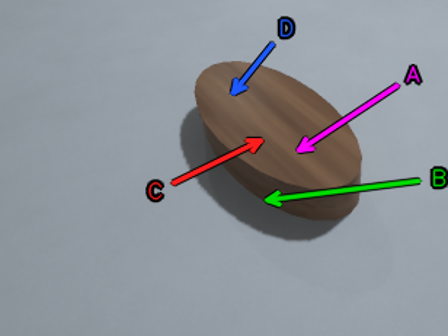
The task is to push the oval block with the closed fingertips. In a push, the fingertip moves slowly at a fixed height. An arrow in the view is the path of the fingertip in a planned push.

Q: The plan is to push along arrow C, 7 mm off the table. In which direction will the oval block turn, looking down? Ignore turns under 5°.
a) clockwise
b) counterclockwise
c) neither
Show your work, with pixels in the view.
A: The push goes from (173, 183) to (260, 140).
In the view, it goes mostly right.
The center of mass is at (272, 130). Projected to the push's height, it's at (273, 134).
The push's line passes through the center of mass.
Pushing right, through the center of mass, slides it with almost no turn.
Answer: c
